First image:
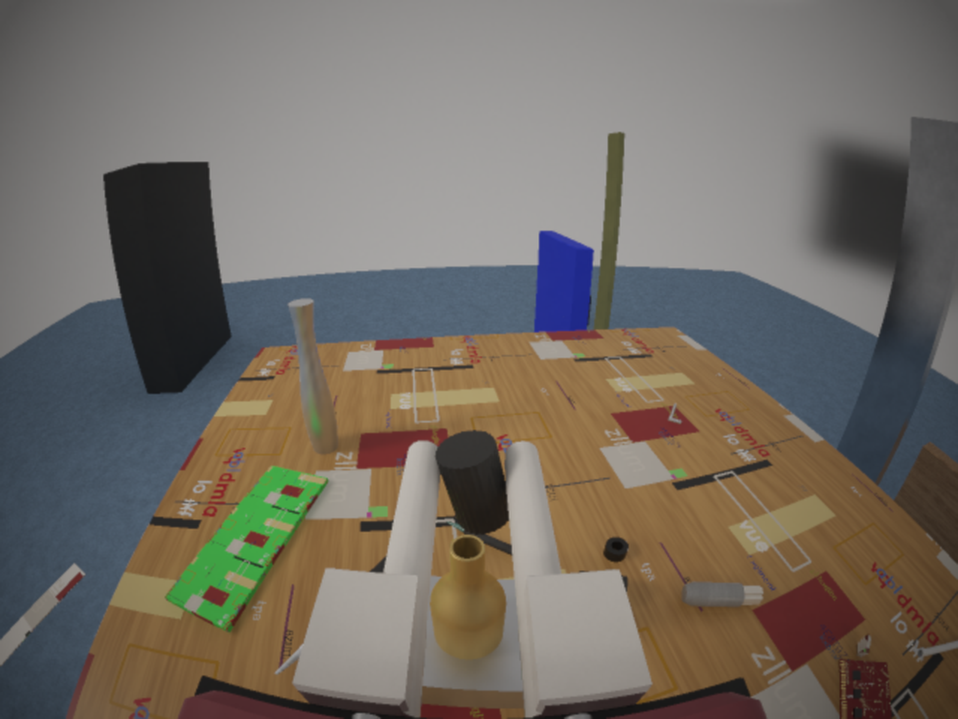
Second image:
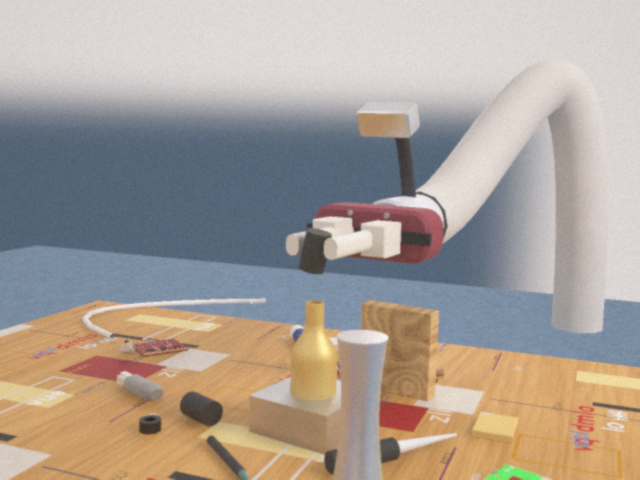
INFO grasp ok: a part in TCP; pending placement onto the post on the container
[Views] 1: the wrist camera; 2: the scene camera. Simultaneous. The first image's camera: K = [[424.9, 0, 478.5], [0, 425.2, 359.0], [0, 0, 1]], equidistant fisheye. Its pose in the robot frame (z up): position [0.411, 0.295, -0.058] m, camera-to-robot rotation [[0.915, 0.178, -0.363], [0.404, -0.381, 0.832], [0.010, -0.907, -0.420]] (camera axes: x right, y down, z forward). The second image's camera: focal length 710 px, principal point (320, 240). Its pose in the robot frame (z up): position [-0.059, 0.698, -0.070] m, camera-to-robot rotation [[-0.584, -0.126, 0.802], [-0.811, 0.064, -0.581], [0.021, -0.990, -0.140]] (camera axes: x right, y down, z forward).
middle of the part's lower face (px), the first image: (484, 513)
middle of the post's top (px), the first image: (467, 547)
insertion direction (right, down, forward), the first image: [-0.01, 0.91, 0.42]
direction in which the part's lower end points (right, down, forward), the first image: [0.21, 0.89, 0.41]
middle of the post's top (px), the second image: (315, 302)
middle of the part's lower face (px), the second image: (311, 269)
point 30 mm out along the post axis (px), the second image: (315, 262)
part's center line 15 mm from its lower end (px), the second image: (315, 251)
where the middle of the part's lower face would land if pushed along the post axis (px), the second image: (310, 300)
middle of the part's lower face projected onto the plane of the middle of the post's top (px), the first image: (483, 554)

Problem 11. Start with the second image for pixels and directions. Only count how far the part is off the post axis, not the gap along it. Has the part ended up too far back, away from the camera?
Yes

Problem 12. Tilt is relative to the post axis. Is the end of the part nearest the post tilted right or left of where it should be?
left

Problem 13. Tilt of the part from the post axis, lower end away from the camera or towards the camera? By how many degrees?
away, 6 degrees

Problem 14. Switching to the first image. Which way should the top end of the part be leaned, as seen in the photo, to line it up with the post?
Right

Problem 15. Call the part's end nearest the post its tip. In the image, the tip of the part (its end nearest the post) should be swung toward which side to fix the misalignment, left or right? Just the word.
left
